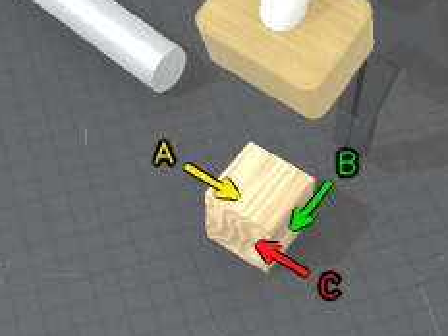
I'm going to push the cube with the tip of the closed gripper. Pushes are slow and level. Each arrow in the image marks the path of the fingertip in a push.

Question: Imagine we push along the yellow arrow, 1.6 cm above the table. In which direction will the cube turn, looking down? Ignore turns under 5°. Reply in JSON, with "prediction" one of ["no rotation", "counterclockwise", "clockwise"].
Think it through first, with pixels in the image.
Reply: The push goes from (187, 167) to (235, 195).
In the image, it goes mostly right.
The center of mass is at (258, 208).
The push's line passes through the center of mass.
Pushing right, through the center of mass, slides it with almost no turn.
Answer: {"prediction": "no rotation"}
